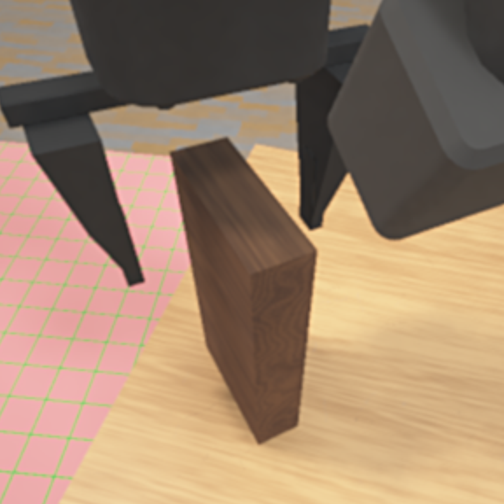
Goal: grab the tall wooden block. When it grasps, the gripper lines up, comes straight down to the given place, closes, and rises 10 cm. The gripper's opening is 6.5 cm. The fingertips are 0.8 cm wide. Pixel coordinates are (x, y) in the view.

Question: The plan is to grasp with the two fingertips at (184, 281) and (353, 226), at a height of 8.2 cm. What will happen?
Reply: It's held firmly, and lifts cleanly.
